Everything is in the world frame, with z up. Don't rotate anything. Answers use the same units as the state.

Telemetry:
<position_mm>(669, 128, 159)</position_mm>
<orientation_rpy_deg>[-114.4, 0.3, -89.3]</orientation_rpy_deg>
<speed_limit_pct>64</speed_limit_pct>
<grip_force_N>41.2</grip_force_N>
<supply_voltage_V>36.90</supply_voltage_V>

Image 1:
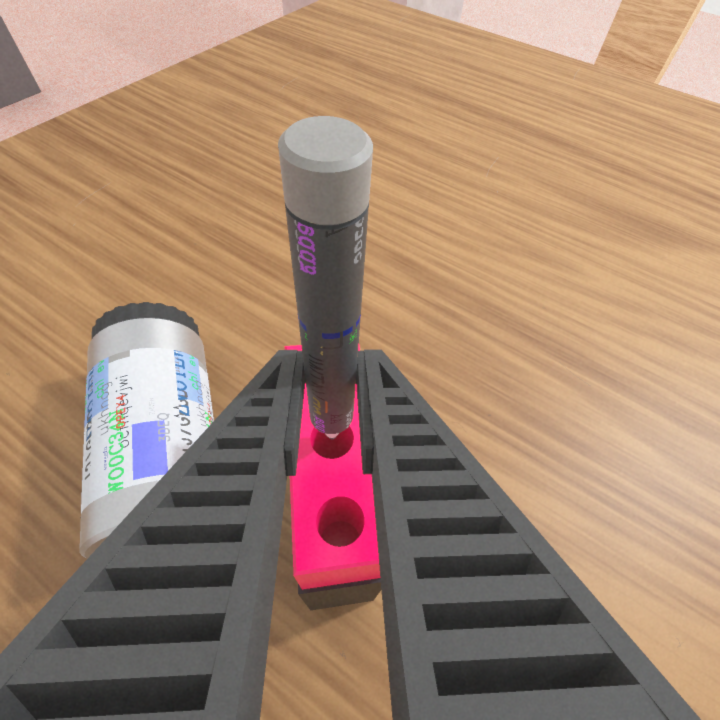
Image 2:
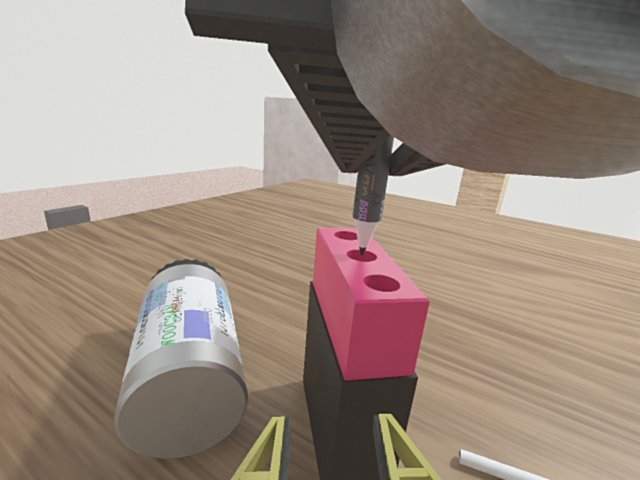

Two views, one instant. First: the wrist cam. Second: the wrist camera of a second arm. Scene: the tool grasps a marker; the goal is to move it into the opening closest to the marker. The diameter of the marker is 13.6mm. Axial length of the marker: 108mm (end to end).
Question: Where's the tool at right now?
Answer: (669, 128, 159)
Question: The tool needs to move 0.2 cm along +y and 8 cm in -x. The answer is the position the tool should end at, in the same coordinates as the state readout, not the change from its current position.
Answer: (589, 130, 159)
